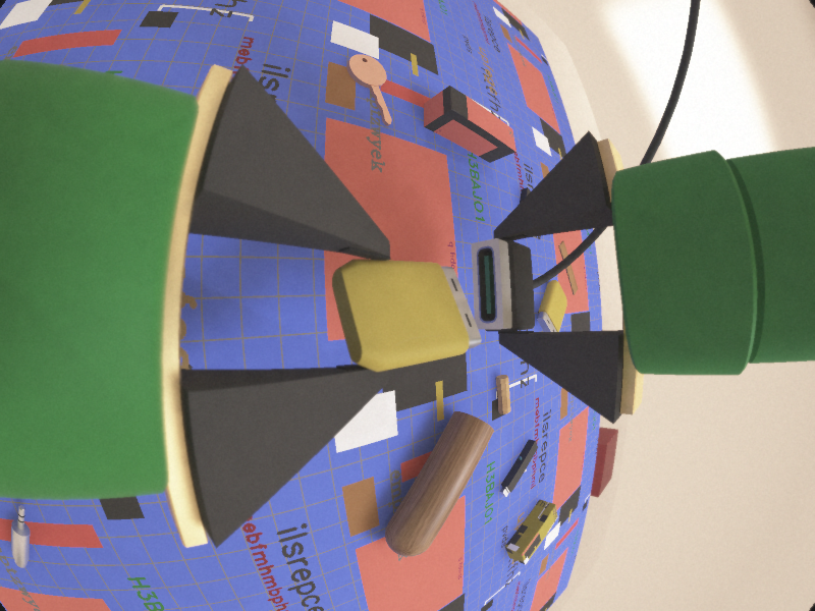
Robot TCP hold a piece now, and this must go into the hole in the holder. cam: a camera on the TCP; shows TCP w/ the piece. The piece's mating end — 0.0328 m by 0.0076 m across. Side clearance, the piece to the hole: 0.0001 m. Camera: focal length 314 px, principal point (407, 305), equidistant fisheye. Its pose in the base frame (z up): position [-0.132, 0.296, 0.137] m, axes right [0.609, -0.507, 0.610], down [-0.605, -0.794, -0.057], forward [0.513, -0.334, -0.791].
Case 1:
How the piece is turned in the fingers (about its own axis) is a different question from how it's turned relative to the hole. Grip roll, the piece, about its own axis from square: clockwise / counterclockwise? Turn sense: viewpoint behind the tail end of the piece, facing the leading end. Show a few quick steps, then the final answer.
Across its leading end, its midline runs from (446, 269) to (476, 346)
Square in the fingers, that would run from (457, 263) to (464, 349)
So it's rolled about 23° counterclockwise
Answer: counterclockwise

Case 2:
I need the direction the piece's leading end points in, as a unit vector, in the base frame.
[0.82, -0.57, 0.01]

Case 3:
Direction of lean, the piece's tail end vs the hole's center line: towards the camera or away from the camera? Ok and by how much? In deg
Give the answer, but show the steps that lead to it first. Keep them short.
Leading end at (461, 306)
30 mm back along its center line: (396, 310)
If it were straight, that would be at (403, 305)
The difference has a component of 7.0 px away from the camera
At about 2.15 px/mm, that's 7.0 / 2.15 = 3.3 mm
Its tail end leans asin(3.3 / 30) = 6° that way, so its leading end points towards the camera
Answer: 6 deg away

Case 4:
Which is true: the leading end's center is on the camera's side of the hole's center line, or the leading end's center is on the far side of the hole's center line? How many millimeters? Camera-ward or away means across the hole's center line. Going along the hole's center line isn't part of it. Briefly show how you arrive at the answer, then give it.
Leading end at (461, 306), hole at (486, 284)
Gap along the axis ≈ 24.6 mm
Pushed straight in, it lands at (494, 306)
Its miss has a component of 8.7 px towards the camera
Scale that way ≈ 1.9 px/mm
Offset = 8.7 / 1.9 = 4.6 mm
Answer: 4.6 mm to the camera's side

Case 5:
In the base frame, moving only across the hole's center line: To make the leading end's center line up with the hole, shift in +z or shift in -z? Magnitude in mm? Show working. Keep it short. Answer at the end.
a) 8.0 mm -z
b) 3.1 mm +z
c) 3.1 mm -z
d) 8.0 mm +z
Move down in the image ≈ -9.8 mm, along [-0.62, -0.78, -0.14]
Move away from the camera ≈ 4.6 mm, along [0.00, 0.17, -0.98]
z: -9.8 × -0.14 + 4.6 × -0.98 = -3.1 mm
Answer: c

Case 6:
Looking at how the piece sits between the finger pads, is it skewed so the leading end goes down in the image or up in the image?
up

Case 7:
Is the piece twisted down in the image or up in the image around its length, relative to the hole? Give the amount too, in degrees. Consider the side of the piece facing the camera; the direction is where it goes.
23 deg up

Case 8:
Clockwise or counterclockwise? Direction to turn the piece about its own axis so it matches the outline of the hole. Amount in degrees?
23 deg clockwise

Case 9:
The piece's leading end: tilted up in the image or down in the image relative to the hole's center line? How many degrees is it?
4 deg up

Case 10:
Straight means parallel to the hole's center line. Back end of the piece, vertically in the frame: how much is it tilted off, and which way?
4°, down

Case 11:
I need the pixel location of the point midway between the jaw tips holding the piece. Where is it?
(384, 311)

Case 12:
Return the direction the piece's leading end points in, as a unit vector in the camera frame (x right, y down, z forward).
[0.80, -0.05, 0.60]
